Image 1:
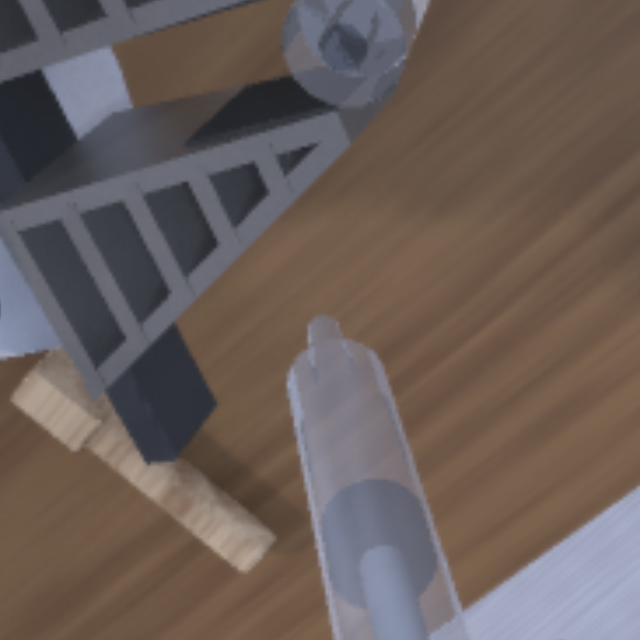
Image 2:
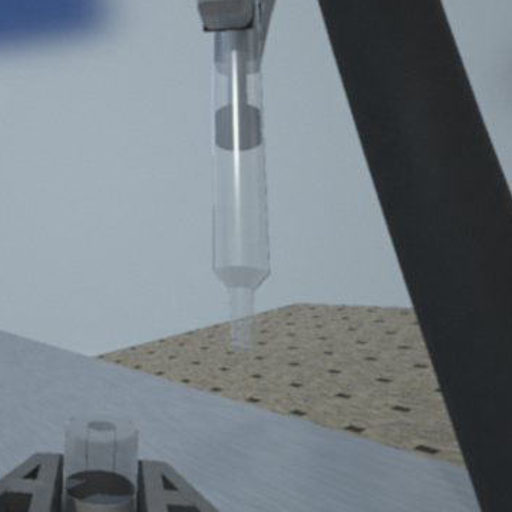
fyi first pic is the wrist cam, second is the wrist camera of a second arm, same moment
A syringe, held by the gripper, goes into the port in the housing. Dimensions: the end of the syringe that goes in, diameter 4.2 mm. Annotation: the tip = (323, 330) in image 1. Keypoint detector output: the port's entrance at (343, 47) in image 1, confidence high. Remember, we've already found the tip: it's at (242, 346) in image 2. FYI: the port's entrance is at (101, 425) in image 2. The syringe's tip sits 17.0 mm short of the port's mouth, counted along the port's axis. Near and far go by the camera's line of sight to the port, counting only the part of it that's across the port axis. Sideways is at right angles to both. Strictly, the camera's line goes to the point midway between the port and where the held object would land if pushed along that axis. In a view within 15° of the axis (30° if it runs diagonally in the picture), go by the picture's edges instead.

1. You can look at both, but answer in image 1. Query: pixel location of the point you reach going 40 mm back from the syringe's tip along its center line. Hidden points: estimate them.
(376, 540)

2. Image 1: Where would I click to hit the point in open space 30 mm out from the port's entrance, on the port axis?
(288, 152)

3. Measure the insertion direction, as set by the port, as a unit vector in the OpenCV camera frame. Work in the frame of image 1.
[0.06, -0.55, 0.83]

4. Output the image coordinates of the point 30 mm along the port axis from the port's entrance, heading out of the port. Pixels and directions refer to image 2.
(107, 257)

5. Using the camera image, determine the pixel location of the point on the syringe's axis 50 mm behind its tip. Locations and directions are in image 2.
(236, 86)

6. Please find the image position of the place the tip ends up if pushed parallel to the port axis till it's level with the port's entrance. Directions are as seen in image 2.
(242, 456)

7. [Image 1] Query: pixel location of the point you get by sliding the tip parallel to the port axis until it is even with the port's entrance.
(348, 259)

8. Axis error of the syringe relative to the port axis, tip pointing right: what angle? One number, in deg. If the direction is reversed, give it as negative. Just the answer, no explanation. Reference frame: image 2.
-1

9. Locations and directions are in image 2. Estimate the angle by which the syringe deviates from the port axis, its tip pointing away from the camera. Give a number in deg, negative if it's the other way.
-16

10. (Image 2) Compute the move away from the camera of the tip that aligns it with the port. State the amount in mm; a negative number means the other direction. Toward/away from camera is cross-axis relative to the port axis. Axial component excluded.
6.1

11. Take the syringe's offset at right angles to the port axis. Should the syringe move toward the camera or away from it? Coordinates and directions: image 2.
away

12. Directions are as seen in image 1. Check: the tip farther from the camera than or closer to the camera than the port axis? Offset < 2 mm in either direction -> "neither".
Farther

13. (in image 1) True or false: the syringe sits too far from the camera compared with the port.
True
